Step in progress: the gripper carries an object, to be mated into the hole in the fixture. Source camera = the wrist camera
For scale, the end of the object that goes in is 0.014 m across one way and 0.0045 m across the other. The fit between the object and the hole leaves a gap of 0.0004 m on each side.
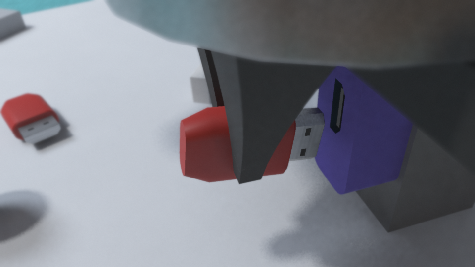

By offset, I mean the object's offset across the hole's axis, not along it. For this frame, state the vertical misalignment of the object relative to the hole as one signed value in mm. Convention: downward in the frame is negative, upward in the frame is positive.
-5.5 mm

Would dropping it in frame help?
No

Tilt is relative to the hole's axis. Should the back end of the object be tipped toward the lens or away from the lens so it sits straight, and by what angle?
Away from the lens, 5°

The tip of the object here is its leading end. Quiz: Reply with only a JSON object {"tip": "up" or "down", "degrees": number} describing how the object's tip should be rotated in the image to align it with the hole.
{"tip": "up", "degrees": 7}

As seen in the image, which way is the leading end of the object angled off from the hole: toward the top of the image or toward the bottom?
bottom

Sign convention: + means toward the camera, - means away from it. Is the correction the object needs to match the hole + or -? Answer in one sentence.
The correction is +.

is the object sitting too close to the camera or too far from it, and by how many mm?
too far from the camera, 2.5 mm

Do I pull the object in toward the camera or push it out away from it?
Pull it in toward the camera, 2.5 mm.
